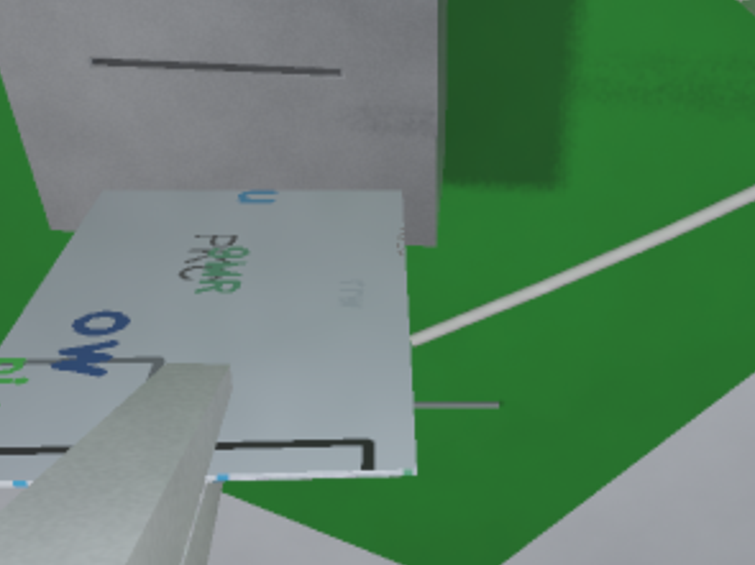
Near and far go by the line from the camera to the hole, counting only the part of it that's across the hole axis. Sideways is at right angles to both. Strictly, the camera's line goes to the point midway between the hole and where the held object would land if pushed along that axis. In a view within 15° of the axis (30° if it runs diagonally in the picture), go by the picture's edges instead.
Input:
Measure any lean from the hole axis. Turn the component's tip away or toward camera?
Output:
toward
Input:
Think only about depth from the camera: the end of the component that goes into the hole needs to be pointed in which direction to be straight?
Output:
Toward the camera
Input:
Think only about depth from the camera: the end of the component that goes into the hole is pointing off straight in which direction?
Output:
Away from the camera
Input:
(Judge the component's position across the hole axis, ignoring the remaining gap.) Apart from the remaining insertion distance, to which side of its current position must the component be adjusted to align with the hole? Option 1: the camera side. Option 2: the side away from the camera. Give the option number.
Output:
2
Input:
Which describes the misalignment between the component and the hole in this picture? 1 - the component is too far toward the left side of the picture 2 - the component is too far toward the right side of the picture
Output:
2
